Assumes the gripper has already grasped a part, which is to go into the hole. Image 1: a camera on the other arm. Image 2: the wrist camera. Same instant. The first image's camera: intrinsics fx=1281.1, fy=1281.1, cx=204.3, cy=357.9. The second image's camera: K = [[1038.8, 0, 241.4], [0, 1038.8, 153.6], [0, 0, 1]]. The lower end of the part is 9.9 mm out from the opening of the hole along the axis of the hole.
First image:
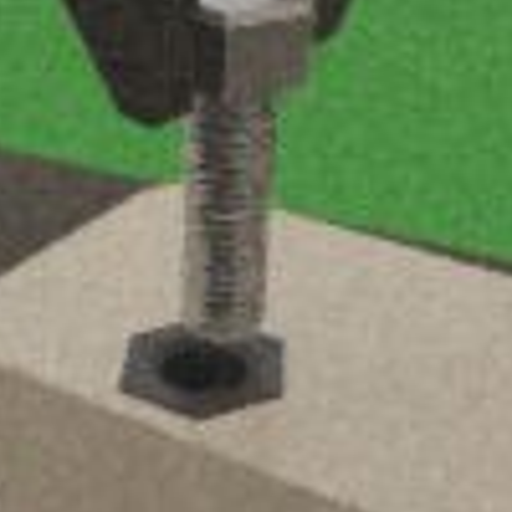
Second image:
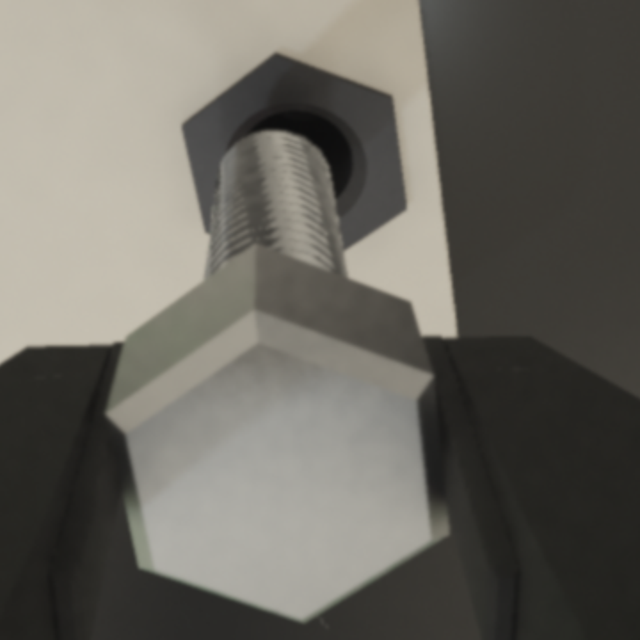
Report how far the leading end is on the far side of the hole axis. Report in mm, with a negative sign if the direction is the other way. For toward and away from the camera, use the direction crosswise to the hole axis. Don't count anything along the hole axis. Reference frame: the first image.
0.0

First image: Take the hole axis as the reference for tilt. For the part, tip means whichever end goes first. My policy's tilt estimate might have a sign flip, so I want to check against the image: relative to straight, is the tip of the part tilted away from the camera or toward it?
The tip is tilted away from the camera.

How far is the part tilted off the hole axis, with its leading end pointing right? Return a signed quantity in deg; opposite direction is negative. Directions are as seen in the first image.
-1.7
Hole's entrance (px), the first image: (204, 361)
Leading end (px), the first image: (222, 317)
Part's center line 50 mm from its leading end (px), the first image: (231, 77)
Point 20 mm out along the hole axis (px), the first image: (202, 270)
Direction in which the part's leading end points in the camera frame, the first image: [-0.02, 0.76, 0.65]
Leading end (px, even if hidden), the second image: (273, 182)
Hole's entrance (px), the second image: (295, 169)
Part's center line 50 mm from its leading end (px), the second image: (277, 371)
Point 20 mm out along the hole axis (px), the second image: (287, 236)
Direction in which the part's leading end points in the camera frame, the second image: [0.02, -0.32, 0.95]
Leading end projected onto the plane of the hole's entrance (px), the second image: (277, 152)
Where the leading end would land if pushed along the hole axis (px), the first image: (223, 361)
